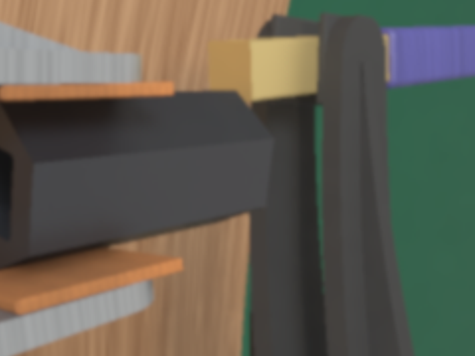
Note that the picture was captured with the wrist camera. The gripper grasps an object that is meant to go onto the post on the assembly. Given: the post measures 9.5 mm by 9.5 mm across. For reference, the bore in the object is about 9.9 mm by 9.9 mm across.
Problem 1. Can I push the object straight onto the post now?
Not yet. Swing the object's rear end 3 degrees down in the image, pivoting on its leading end. Turn it 13 degrees counterclockwise, as seen from its rear end. Move the object 12.8 mm up in the image and 2.8 mm away from the camera. Then guide it straight on.
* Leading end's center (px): (228, 156)
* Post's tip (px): (229, 71)
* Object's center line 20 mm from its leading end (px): (138, 167)
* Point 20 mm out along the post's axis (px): (144, 78)
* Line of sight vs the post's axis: 41 degrees
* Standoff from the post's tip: 6.5 mm
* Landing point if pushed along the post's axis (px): (253, 151)
